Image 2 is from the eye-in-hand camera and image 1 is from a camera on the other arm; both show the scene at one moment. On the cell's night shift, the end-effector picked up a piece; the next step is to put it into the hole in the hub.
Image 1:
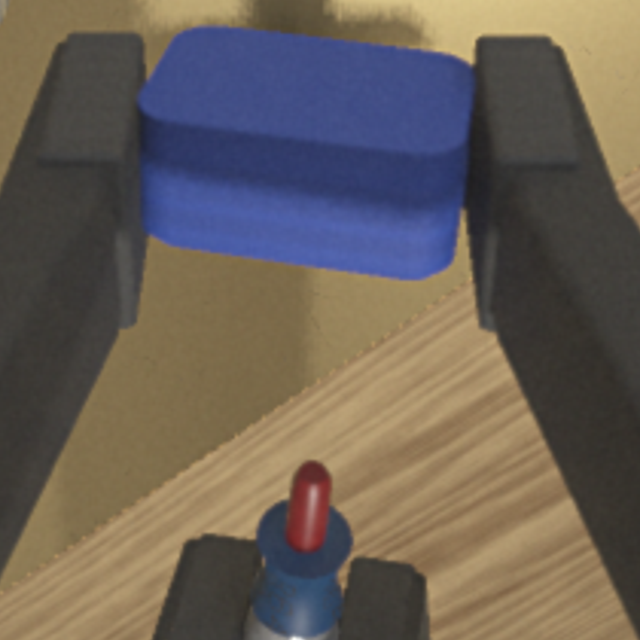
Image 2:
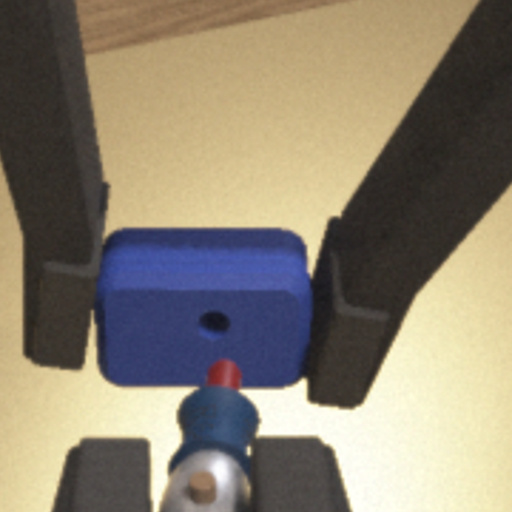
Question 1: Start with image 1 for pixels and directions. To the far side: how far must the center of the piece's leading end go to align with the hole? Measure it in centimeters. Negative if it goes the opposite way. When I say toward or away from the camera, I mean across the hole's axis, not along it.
0.9

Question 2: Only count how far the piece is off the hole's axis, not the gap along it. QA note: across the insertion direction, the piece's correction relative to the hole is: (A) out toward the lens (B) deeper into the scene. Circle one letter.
B

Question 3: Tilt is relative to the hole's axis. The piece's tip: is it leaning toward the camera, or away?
toward

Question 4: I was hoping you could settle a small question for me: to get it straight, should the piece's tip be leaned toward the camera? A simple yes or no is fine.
No

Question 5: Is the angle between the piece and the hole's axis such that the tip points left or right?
right
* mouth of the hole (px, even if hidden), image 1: (318,231)
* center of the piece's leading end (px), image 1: (313,472)
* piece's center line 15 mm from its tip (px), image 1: (300,566)
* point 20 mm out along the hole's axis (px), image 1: (311,381)
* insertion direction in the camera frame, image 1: [0.03, -0.91, -0.40]
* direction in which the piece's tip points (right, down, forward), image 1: [0.09, -0.88, -0.48]
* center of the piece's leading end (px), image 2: (225,369)
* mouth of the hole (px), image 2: (213,325)
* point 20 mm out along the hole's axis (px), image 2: (211,402)
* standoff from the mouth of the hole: 2.5 cm
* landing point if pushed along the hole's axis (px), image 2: (227,275)
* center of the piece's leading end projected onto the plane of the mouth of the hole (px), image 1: (322,283)

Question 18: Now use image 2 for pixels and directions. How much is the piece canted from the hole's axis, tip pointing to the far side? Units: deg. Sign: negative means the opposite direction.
-4
